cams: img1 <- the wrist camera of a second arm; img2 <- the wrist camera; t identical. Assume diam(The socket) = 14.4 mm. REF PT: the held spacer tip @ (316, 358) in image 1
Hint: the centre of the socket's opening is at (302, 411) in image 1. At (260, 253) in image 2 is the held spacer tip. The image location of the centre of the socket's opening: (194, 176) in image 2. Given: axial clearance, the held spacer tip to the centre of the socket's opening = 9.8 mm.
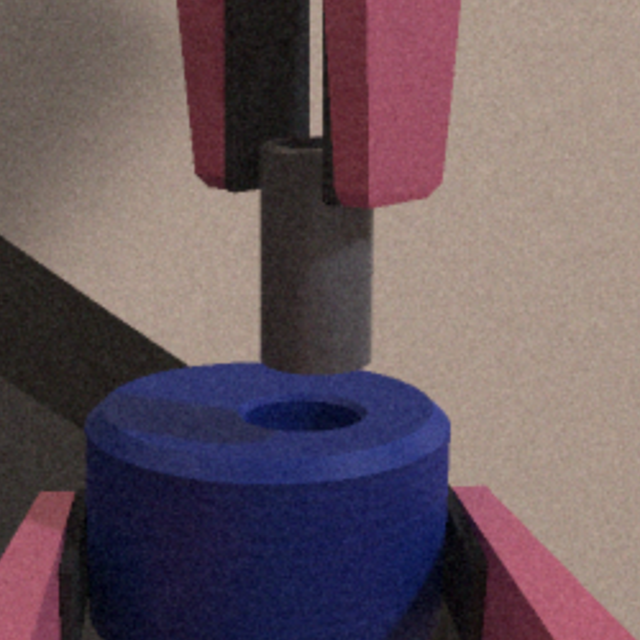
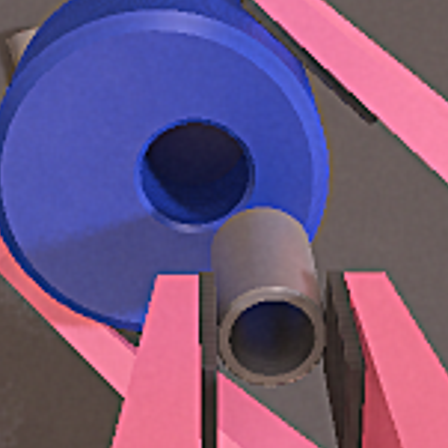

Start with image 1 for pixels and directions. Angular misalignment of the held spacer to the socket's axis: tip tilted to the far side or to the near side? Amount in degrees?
far side, 1 deg

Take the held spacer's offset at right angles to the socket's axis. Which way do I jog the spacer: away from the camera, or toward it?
away

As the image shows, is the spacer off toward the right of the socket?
Yes

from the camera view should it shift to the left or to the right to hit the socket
to the left
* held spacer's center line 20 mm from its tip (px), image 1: (316, 186)
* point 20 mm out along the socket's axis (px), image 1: (304, 253)
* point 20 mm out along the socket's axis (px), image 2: (195, 229)
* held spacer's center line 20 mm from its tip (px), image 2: (269, 319)
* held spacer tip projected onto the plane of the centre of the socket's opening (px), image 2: (257, 226)
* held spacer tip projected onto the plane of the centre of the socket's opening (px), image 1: (314, 439)

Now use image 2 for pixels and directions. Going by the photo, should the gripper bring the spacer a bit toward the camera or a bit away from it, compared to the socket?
A bit toward the camera, 7.8 mm.
